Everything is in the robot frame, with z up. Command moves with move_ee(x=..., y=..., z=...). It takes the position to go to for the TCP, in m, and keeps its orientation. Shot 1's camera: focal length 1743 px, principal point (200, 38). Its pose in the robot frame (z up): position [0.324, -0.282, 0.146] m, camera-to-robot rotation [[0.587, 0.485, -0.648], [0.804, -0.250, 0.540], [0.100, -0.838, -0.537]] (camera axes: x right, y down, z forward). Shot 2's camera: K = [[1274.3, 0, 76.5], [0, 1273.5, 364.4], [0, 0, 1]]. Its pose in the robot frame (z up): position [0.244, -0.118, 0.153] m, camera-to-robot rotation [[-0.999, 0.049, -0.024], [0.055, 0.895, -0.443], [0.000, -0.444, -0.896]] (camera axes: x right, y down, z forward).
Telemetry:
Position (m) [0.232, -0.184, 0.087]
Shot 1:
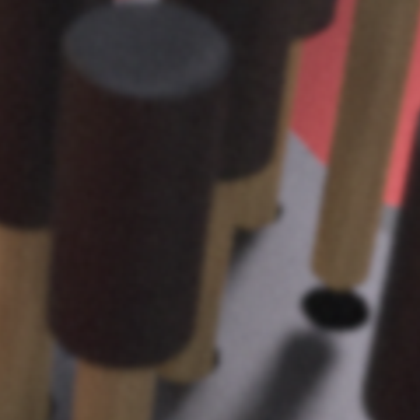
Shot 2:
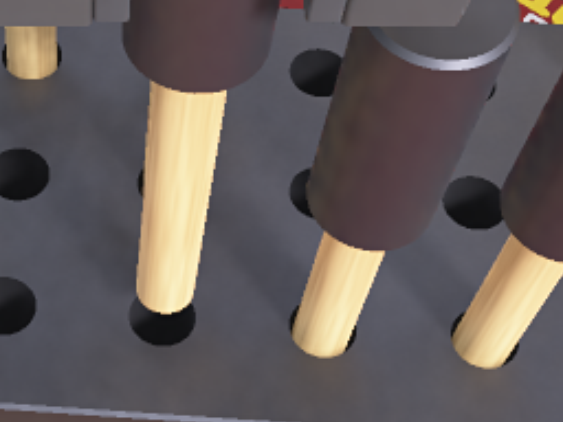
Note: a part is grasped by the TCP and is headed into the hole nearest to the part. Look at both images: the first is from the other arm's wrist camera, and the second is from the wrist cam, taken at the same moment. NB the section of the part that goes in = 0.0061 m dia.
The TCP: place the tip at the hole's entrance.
move_ee(x=0.232, y=-0.184, z=0.082)
